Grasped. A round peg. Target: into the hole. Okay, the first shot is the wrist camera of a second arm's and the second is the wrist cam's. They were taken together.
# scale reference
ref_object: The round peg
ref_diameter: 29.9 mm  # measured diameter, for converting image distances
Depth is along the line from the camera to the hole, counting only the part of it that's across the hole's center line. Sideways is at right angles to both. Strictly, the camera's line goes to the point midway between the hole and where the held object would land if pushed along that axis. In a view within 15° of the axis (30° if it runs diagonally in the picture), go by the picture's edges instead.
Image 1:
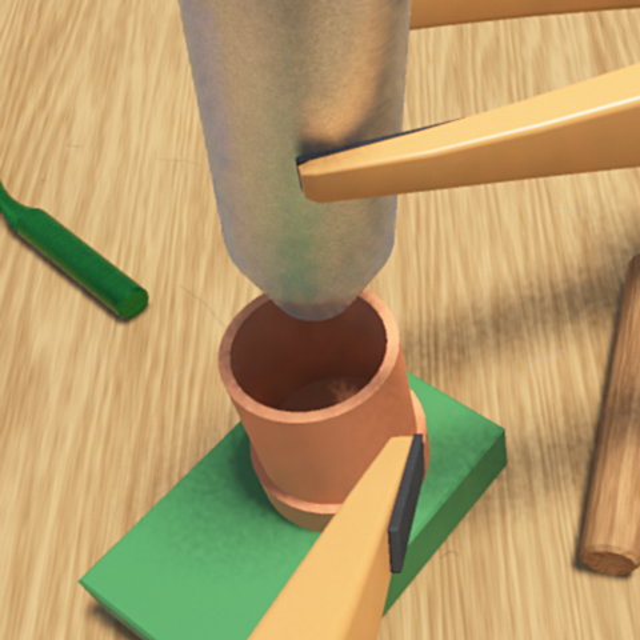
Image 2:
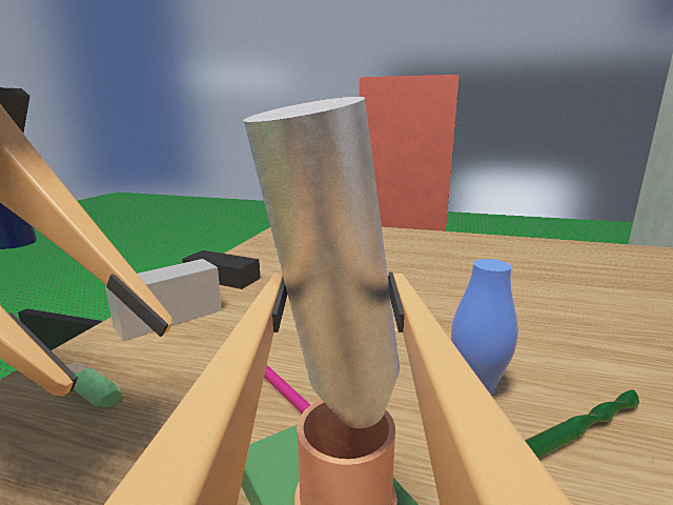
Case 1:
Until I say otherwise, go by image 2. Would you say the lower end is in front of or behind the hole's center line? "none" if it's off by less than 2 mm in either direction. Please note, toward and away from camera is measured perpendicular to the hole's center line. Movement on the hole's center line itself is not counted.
in front
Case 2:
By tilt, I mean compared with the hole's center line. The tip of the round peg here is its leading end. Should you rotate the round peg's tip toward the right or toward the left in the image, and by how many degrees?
Toward the left, 9°
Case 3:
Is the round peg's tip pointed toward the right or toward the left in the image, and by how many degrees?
Toward the right, 9°
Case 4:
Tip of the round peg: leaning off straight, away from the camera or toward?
Away
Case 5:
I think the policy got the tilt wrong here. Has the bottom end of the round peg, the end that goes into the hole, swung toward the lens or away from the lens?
away
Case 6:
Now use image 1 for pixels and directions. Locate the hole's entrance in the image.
(309, 346)
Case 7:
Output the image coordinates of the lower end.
(313, 285)
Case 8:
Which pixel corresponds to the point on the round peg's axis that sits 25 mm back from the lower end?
(308, 203)
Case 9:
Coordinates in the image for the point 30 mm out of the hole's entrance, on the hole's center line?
(274, 242)
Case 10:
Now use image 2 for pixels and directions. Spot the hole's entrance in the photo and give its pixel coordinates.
(346, 425)
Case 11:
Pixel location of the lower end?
(361, 409)
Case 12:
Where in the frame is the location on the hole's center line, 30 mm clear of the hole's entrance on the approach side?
(346, 354)
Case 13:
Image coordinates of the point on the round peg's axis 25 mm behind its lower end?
(350, 352)
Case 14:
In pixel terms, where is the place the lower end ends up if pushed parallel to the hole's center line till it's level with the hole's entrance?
(361, 435)
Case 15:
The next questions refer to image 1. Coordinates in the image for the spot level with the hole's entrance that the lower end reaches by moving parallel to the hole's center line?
(324, 320)
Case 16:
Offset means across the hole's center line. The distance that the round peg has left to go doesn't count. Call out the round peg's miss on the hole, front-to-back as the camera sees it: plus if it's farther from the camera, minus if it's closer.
+5.5 mm
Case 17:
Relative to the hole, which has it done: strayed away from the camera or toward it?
away
